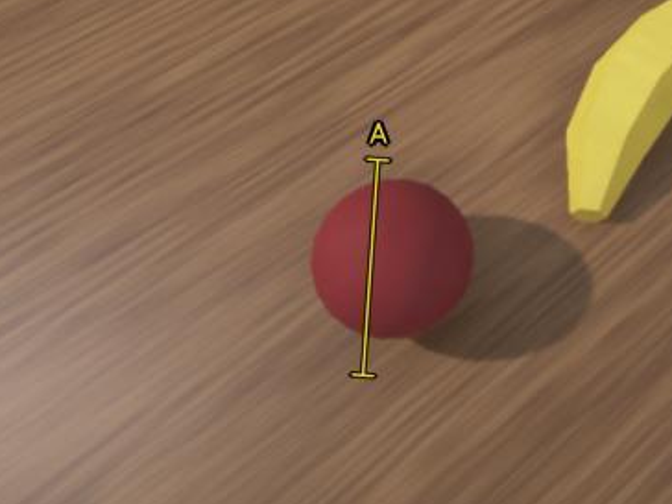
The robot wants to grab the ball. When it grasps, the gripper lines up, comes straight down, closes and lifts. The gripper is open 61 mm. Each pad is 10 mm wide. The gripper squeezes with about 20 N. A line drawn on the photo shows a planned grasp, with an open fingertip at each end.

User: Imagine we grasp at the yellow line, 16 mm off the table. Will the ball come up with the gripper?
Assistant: Yes.
